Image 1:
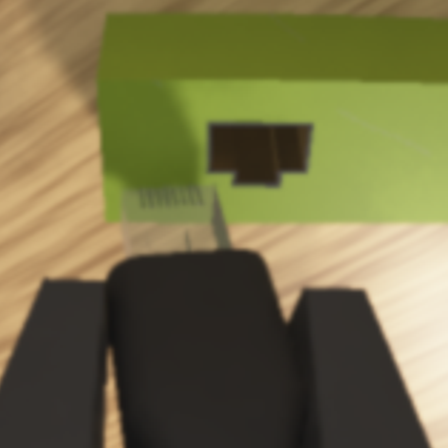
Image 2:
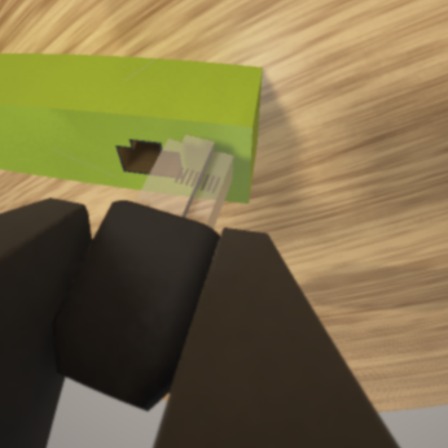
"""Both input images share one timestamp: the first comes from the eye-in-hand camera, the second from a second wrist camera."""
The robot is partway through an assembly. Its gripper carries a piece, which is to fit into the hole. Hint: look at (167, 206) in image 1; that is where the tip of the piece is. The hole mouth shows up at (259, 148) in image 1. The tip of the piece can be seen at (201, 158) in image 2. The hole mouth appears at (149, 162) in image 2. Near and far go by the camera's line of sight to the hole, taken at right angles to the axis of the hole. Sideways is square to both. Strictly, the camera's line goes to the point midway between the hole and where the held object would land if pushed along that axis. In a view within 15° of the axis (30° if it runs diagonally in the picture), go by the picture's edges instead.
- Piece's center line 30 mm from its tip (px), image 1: (208, 391)
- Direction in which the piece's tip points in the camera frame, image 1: [-0.13, -0.61, 0.78]
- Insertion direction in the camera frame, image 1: [0.02, -0.64, 0.77]
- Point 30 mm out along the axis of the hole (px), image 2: (104, 307)
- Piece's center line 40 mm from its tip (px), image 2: (105, 386)
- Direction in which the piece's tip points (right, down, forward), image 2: [0.24, -0.74, 0.63]
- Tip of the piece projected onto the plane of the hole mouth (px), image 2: (204, 144)
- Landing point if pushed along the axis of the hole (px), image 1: (167, 190)
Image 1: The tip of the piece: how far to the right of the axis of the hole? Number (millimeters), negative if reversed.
-11.8
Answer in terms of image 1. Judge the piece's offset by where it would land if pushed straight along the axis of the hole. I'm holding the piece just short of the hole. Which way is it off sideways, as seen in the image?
Left.
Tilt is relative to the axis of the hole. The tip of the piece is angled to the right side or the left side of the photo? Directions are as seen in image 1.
It is angled to the left side.
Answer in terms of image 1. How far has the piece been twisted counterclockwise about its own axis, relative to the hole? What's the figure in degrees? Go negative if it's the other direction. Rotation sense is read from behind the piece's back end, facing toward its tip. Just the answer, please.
-2
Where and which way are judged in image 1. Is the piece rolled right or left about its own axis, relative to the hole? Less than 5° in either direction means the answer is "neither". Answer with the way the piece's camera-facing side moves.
neither
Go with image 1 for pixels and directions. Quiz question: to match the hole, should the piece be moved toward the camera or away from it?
Toward it
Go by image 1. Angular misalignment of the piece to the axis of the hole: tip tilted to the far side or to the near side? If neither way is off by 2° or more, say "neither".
neither
